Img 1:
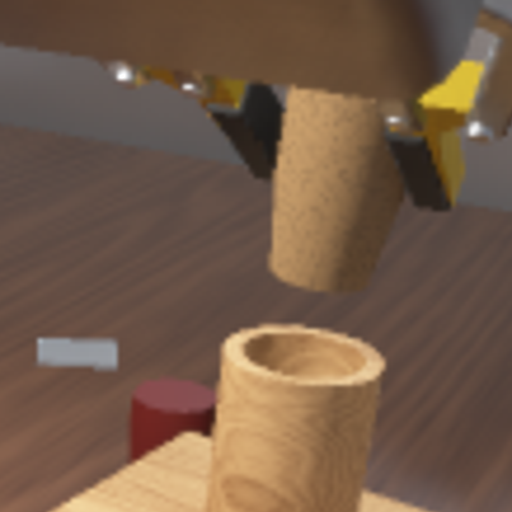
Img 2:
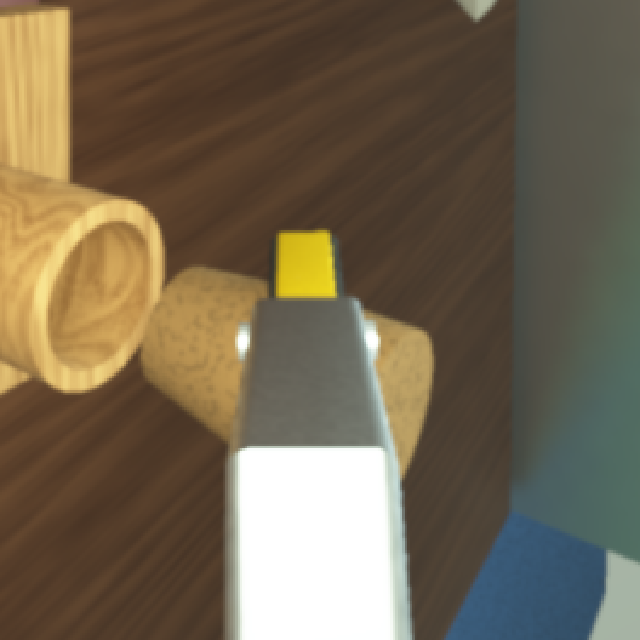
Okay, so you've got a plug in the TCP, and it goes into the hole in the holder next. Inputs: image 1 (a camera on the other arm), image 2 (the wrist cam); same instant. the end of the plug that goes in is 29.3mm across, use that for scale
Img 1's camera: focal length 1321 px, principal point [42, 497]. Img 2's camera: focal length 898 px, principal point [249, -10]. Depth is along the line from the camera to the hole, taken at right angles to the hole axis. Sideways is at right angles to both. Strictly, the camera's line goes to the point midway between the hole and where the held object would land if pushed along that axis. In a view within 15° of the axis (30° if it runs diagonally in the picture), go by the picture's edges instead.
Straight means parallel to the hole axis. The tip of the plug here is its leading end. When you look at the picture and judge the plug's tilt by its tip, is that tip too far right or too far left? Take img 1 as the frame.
The tip is too far left.
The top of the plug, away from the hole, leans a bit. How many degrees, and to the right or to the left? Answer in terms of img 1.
4° to the right
